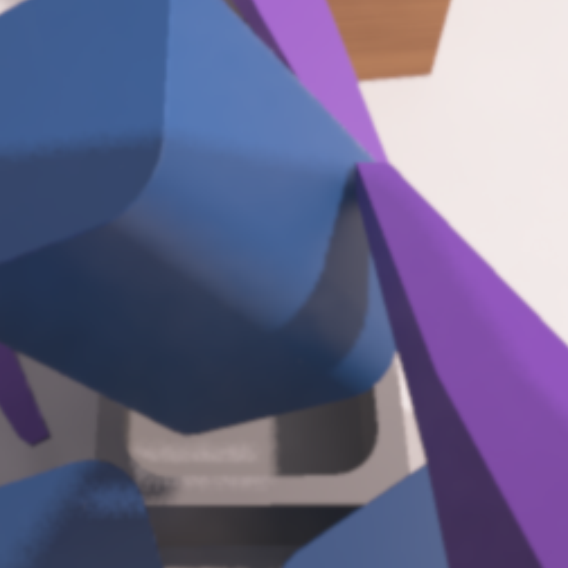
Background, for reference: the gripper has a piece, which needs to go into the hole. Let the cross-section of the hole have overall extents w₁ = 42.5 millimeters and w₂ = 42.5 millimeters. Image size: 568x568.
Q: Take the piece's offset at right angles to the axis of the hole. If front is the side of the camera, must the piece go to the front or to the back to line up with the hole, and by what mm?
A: To the front, 1.0 mm.

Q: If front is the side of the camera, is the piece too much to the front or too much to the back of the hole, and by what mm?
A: Too much to the back, 1.0 mm.

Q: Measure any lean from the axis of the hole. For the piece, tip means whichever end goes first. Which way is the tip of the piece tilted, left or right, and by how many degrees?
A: Right, 34.3 degrees

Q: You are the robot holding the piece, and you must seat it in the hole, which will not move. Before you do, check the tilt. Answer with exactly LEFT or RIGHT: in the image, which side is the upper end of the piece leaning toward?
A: LEFT

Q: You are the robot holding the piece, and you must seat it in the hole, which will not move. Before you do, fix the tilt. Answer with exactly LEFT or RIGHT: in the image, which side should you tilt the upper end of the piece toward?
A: RIGHT

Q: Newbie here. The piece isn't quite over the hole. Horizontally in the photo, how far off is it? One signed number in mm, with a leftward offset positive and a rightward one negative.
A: -2.5 mm
